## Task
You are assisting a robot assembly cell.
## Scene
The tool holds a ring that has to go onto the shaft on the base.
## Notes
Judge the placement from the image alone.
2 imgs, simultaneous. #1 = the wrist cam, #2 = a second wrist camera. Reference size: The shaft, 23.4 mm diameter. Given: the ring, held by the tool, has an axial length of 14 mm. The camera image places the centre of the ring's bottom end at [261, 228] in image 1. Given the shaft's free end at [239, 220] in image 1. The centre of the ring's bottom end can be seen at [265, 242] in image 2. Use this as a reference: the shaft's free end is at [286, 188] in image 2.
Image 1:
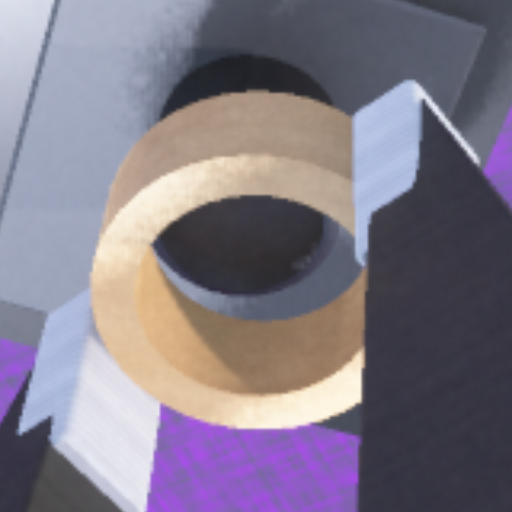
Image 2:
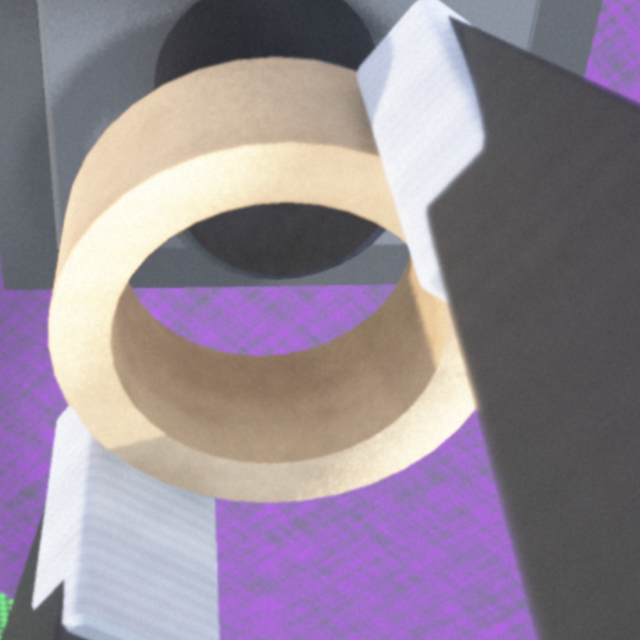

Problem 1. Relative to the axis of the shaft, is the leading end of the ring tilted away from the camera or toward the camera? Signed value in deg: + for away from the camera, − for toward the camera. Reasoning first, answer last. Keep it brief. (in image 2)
If it were straight, the ring would be seen about 36° from end-on
It's seen about 34° from end-on
Its rear end leans 36 - 34 = 2° toward the camera, so its leading end points away from the camera
So: +2

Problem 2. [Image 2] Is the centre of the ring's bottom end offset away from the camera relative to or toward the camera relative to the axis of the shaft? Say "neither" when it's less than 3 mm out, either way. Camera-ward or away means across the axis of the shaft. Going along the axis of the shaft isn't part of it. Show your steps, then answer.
Image 2: leading end at [265, 242], shaft at [286, 188]
Image 1: leading end at [261, 228], shaft at [239, 220]
Let g be the gap along the axis, d the offset away from image 2's camera, and s the offset to the right in image 2
s ≈ -2.6 mm
In image 2 it looks 4.2 mm out along the axis: 0.54 g + 0.84 d + 0.02 s = 4.2
In image 1 it looks 0.5 mm out along the axis: 0.51 g - 0.86 d + 0.01 s = 0.5
Solving: g = 4.6 mm, d = 2.1 mm
So: neither
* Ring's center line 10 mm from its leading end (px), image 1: [258, 278]
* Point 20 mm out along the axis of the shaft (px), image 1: [227, 316]
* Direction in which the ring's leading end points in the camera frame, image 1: [0.00, -0.51, 0.86]
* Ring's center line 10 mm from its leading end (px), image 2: [273, 312]
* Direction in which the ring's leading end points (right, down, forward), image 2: [0.00, -0.57, 0.82]
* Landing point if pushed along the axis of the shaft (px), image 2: [261, 212]
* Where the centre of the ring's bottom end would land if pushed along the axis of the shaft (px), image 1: [264, 207]

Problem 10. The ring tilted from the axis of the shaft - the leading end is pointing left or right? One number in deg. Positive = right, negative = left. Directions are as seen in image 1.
-1
